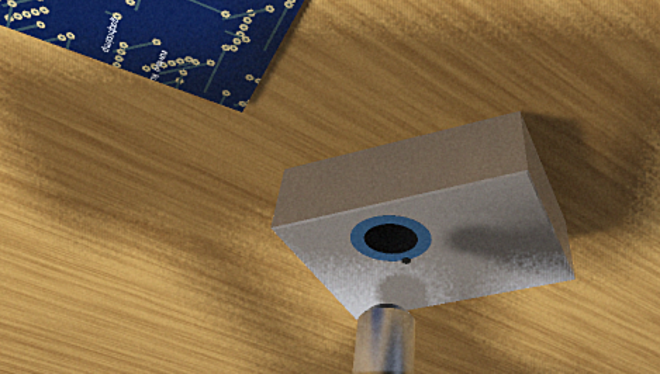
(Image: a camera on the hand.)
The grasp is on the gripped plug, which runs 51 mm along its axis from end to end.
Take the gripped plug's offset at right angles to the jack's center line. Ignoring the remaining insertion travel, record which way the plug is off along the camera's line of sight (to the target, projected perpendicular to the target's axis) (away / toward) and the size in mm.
Toward, 4 mm
